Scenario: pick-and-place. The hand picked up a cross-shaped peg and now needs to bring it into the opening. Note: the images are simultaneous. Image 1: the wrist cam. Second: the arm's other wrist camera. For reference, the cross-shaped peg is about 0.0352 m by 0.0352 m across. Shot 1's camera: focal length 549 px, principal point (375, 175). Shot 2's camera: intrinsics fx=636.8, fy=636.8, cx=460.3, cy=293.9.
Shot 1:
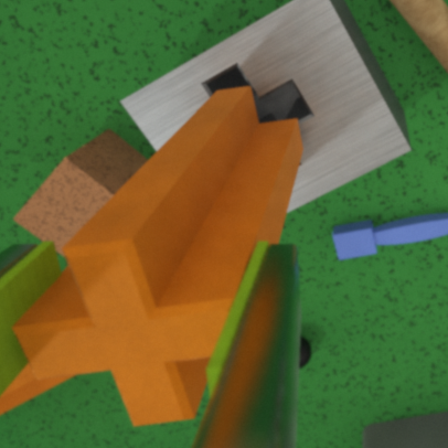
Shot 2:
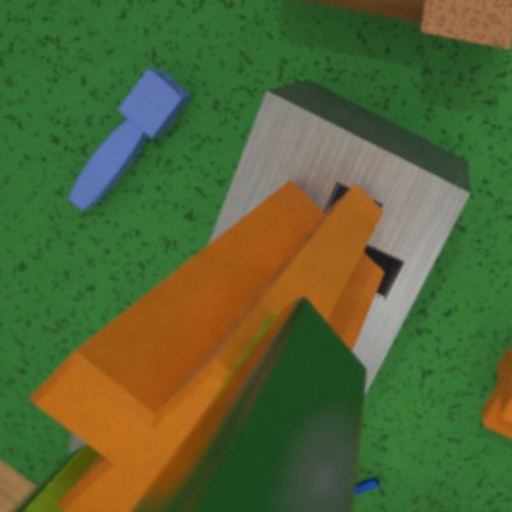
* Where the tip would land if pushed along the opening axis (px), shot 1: (248, 138)
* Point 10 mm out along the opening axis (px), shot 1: (246, 134)

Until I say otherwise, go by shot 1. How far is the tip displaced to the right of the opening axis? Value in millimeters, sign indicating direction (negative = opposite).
-1.9

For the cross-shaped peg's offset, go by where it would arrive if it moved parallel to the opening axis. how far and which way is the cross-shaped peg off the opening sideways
1.9 mm left
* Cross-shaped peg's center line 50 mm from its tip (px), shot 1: (208, 207)
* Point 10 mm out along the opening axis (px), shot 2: (325, 264)
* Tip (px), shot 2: (326, 238)
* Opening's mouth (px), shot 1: (252, 125)

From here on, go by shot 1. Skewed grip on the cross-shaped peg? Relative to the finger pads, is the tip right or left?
Left
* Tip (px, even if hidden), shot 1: (247, 140)
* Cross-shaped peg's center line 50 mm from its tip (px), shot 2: (271, 312)

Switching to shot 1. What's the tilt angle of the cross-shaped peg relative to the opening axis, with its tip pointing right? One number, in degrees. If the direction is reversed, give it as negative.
-2

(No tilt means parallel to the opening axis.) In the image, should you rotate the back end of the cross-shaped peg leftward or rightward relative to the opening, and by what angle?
Leftward, 2°

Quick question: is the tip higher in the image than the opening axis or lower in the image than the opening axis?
Lower

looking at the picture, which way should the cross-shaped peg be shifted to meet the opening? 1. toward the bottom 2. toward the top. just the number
2
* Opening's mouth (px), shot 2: (332, 253)
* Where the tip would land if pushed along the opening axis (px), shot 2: (327, 236)

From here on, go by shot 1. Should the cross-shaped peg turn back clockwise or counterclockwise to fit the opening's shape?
counterclockwise

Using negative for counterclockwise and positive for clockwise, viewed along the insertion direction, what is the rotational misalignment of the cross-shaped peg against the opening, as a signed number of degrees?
+21°
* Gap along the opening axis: 1.6 mm

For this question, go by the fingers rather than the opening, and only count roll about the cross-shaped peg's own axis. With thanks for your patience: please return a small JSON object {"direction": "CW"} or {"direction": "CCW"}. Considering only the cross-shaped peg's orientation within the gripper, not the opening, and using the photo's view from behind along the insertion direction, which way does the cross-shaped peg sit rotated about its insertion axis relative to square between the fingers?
{"direction": "CCW"}

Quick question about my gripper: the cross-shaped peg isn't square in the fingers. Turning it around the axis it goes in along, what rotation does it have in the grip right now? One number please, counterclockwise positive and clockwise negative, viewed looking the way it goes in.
8°

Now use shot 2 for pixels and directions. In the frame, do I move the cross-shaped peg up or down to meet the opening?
down

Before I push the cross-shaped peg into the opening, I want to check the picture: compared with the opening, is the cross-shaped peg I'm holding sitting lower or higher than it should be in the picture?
higher

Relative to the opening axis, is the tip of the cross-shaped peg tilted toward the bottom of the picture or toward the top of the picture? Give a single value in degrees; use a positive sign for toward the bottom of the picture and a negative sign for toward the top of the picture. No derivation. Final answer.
-1

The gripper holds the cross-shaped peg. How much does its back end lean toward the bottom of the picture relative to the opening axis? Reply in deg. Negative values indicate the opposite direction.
1
